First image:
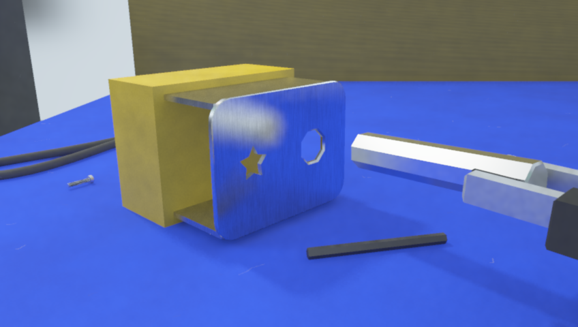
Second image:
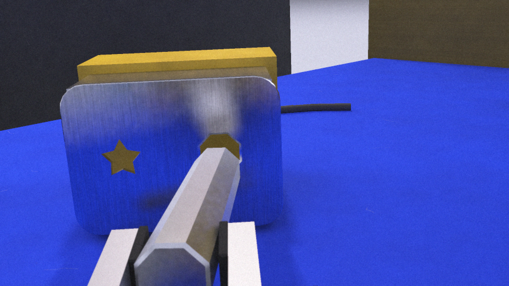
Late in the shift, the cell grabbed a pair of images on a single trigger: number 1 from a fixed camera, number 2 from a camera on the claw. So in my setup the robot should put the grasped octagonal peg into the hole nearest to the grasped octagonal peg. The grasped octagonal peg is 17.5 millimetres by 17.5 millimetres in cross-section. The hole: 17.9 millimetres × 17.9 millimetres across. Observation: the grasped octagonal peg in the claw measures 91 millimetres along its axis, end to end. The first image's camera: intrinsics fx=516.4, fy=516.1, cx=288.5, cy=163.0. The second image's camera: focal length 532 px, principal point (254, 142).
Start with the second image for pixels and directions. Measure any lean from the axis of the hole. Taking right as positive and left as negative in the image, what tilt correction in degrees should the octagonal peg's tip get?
-6°
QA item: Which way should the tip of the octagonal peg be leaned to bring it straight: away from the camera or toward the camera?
The tip should be leaned 2° toward the camera.
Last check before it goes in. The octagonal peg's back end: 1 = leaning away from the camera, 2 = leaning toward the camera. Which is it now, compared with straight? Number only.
2
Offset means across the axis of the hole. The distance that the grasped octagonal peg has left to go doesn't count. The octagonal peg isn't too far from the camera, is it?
No, it isn't.
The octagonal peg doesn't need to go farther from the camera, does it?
Yes, it does.
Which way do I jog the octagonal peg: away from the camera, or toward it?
away
